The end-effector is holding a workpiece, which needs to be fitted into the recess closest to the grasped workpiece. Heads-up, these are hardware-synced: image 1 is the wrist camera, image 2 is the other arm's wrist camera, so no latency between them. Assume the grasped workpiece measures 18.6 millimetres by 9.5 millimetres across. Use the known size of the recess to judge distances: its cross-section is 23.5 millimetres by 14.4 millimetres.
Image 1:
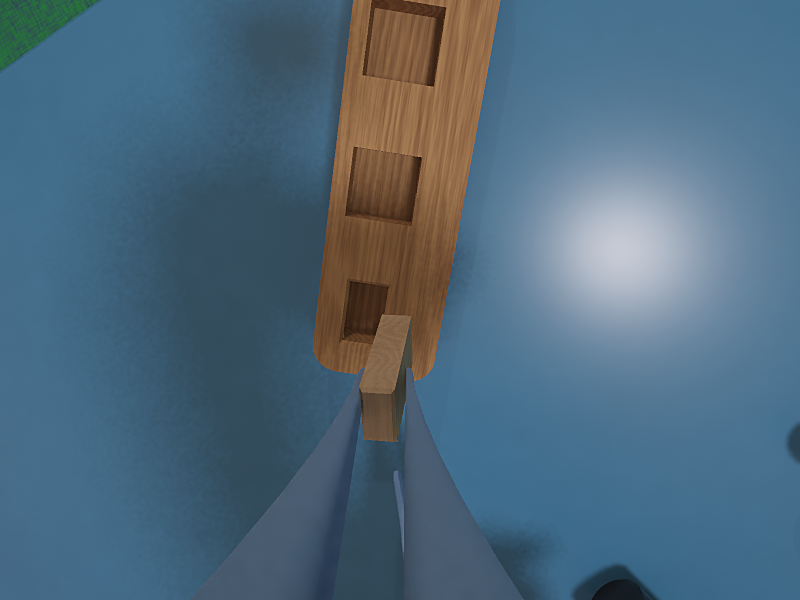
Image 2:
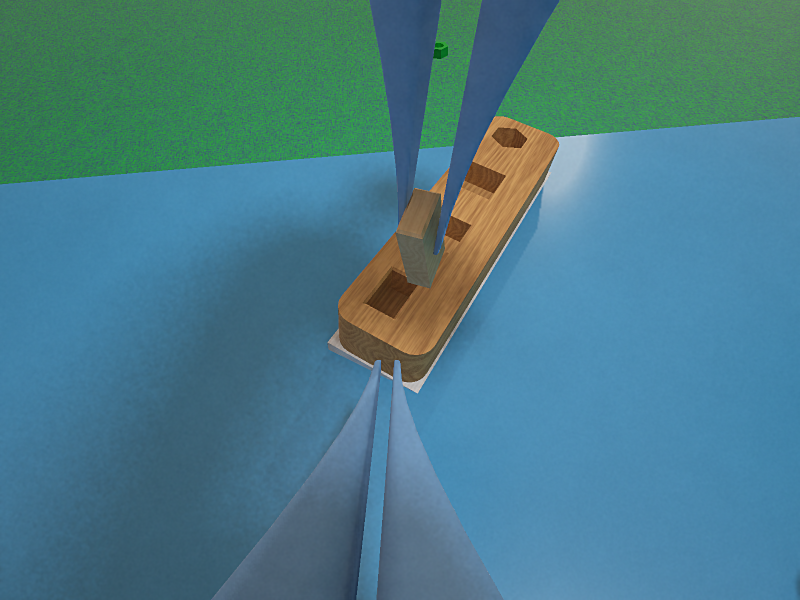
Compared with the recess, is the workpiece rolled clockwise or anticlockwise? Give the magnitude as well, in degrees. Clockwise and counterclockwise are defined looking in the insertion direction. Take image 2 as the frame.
9.4° anticlockwise
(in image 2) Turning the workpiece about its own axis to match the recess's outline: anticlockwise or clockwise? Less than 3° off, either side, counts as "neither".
Clockwise
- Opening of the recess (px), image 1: x=364, y=314
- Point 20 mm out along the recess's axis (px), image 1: x=360, y=331
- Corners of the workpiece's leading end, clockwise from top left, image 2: x=424, y=247, x=442, y=251, x=428, y=286, x=410, y=282
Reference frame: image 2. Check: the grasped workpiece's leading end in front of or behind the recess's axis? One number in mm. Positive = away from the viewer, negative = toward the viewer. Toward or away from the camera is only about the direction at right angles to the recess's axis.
-3
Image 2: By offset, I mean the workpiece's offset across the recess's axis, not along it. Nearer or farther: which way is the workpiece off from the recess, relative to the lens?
Nearer
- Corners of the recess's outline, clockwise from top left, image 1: x=350, y=281, x=388, y=287, x=379, y=346, x=342, y=340
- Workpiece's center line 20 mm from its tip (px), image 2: x=422, y=240
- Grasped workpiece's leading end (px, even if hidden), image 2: x=426, y=266
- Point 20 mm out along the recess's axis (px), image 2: x=396, y=263
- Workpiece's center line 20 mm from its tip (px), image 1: x=388, y=375
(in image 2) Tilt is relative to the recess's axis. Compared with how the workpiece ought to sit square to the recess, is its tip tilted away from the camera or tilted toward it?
Away from the camera
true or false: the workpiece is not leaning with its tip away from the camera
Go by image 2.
false
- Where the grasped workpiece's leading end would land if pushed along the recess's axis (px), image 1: x=399, y=316
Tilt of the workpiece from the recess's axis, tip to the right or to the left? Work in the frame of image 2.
Right
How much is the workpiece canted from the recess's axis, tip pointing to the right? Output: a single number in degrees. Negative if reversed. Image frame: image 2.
10.4
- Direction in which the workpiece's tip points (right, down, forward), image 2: [0.13, 0.41, 0.90]
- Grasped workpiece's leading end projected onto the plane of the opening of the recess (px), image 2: x=419, y=302
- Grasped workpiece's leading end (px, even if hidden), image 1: x=398, y=337
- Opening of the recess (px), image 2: x=393, y=291
